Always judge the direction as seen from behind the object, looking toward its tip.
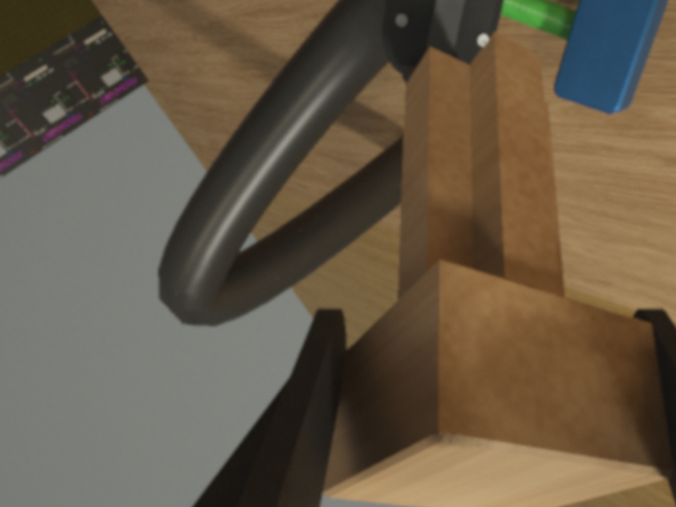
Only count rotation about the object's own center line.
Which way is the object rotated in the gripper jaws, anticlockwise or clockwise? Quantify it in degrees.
clockwise, 30°
